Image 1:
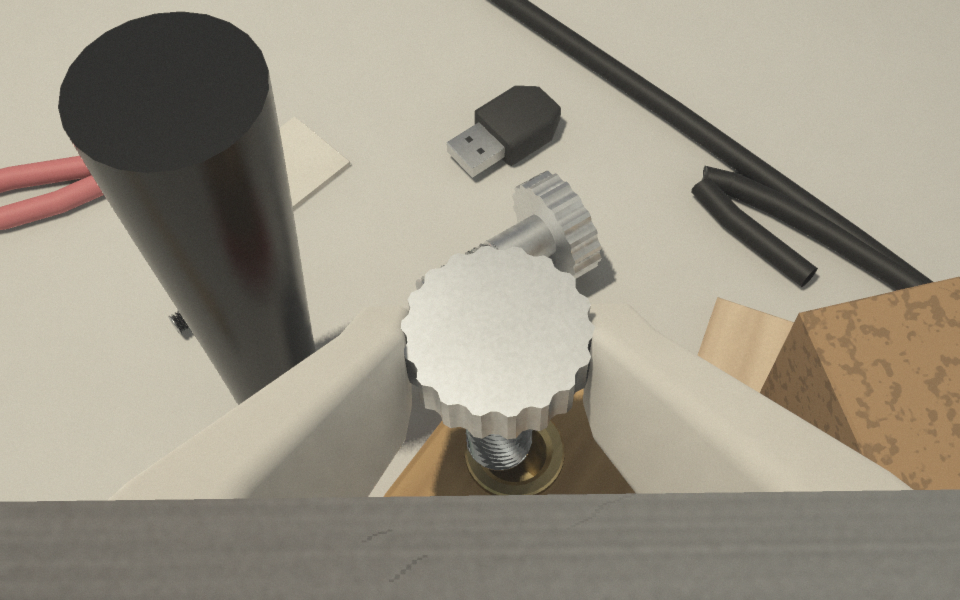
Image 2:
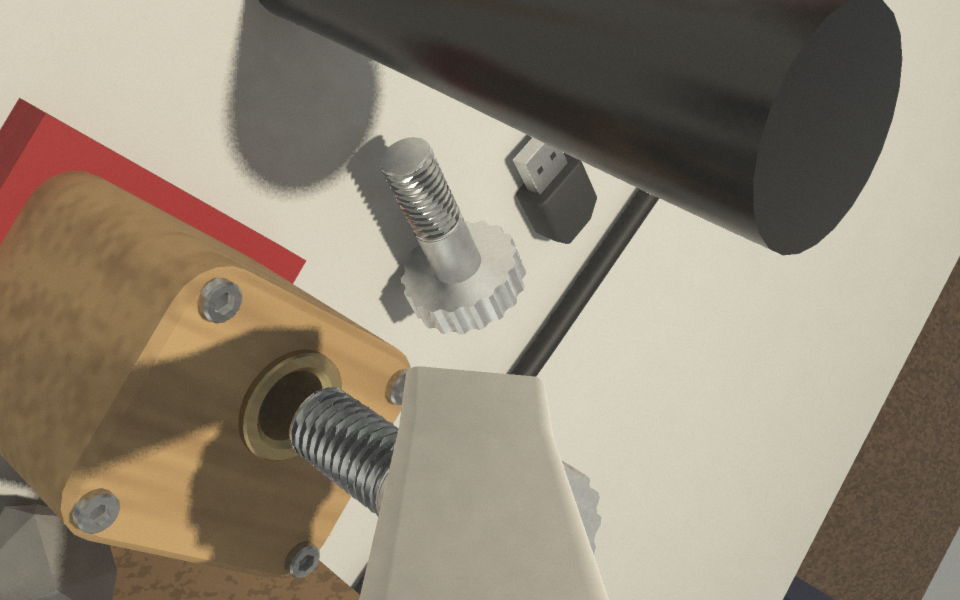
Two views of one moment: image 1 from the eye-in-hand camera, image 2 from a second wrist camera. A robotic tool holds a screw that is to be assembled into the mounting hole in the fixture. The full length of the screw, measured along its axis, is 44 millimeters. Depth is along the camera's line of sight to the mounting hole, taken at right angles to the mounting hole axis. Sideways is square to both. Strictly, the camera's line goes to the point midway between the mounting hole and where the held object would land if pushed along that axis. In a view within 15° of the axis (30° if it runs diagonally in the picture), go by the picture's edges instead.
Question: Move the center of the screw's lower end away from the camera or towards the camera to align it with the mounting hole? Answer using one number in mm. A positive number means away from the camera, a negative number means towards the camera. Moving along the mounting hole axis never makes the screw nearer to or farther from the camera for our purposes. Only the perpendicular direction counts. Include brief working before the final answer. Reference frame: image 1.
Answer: Image 1: leading end at (499, 441), mounting hole at (514, 449)
Image 2: leading end at (319, 421), mounting hole at (295, 408)
Let g be the gap along the axis, d the offset away from image 1's camera, and s the offset to the right in image 1
s ≈ -3.0 mm
In image 1 it looks 1.3 mm out along the axis: 0.38 g + 0.92 d + 0.02 s = 1.3
In image 2 it looks 4.0 mm out along the axis: 0.73 g + 0.51 d + 0.46 s = 4.0
Solving: g = 8.9 mm, d = -2.2 mm
Final answer: 2.2

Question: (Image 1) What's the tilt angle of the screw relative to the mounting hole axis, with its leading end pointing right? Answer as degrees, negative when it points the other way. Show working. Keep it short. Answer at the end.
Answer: Leading end at (499, 441)
30 mm back along its center line: (498, 369)
If it were straight, that would be at (500, 367)
The difference has a component of 2.0 px left
At about 6.28 px/mm, that's 2.0 / 6.28 = 0.3 mm
Its rear end leans asin(0.3 / 30) = 1° that way, so its leading end points right
Final answer: 1

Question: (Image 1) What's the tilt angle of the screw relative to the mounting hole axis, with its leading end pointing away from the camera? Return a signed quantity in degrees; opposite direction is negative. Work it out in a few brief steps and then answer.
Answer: Leading end at (499, 441)
30 mm back along its center line: (498, 369)
If it were straight, that would be at (500, 367)
The difference has a component of 1.8 px towards the camera
At about 5.63 px/mm, that's 1.8 / 5.63 = 0.3 mm
Its rear end leans asin(0.3 / 30) = 1° that way, so its leading end points away from the camera
Final answer: 1
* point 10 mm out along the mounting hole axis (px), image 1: (515, 428)
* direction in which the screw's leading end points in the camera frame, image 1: [0.02, 0.49, 0.87]
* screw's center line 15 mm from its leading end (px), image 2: (381, 466)
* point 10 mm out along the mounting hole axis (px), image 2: (333, 436)
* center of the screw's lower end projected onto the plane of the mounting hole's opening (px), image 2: (285, 395)
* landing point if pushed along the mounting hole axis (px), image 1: (498, 460)
